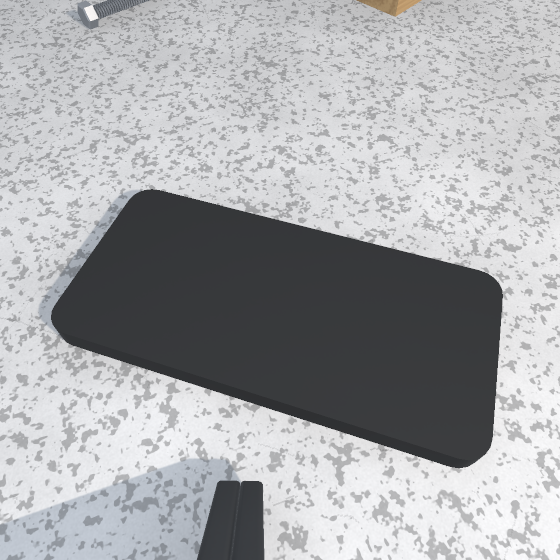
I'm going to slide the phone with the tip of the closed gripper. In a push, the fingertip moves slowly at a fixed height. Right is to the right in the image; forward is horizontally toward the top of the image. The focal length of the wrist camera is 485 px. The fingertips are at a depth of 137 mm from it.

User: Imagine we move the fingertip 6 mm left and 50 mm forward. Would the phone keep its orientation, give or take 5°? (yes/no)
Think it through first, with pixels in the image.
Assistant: The push goes from (240, 495) to (228, 337).
In the image, it goes mostly up.
The center of mass is at (281, 306).
The push's line passes left of the center of mass.
Pushing up, left of the center of mass, turns it clockwise.
Answer: no
